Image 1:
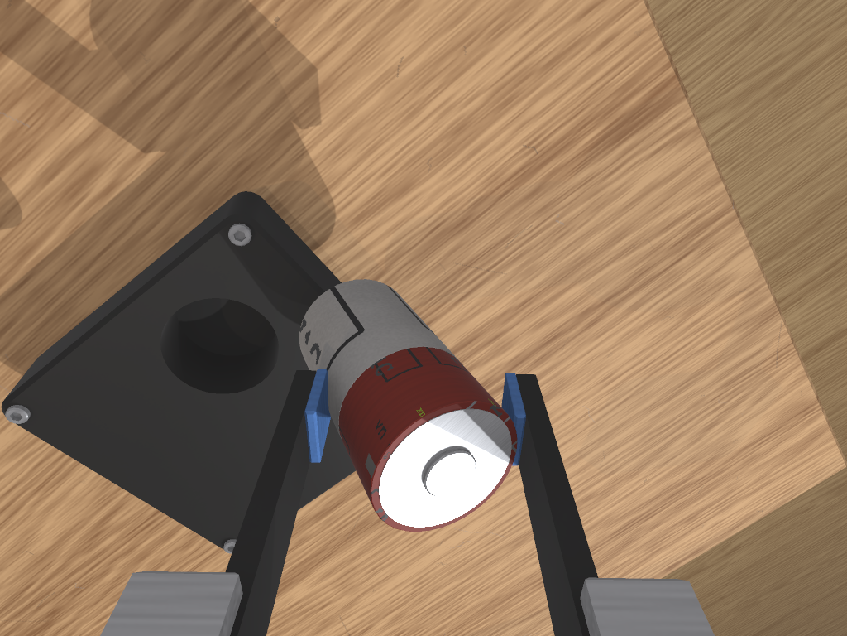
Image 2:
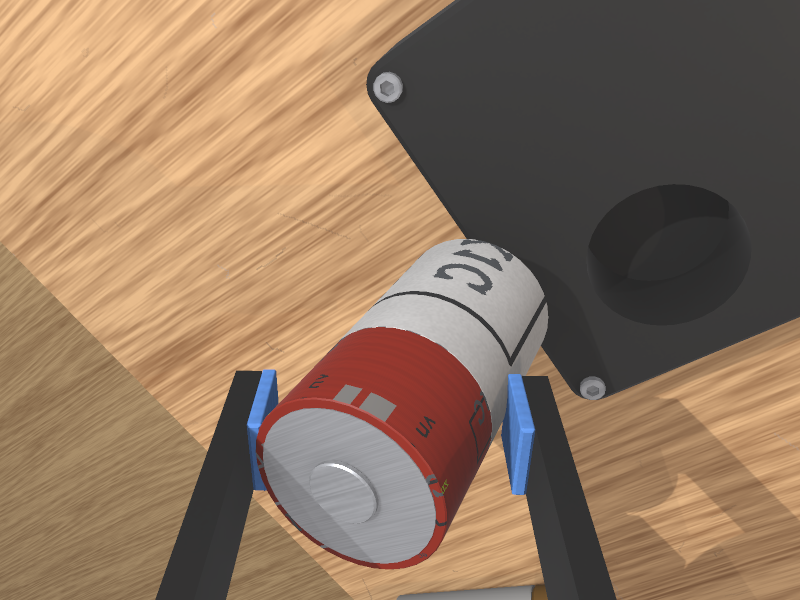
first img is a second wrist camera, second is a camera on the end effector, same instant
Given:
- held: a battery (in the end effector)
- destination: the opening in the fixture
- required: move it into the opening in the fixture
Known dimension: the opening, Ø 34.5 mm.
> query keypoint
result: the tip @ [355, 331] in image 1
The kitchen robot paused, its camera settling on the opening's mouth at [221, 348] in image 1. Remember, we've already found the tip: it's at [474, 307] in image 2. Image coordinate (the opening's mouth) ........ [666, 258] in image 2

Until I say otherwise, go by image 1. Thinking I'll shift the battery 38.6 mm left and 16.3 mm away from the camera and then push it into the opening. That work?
Not yet. Tilt the battery's tail end 13.4° left and 2.6° away from the camera, pivoting on its tip. Then make that move, and slide it straight in.

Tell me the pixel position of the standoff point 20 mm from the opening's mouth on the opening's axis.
[211, 386]

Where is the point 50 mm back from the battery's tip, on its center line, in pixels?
[426, 437]

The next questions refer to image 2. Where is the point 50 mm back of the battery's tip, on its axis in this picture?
[376, 445]

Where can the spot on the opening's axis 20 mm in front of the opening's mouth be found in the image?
[680, 302]

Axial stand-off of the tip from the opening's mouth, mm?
13.0 mm

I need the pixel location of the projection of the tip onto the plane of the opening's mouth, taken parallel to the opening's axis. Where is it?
[479, 280]

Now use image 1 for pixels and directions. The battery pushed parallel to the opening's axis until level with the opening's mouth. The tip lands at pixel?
[352, 310]

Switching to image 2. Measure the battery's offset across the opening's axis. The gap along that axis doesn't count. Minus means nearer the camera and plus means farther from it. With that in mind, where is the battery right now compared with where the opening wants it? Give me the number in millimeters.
+2.8 mm

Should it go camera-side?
Yes.
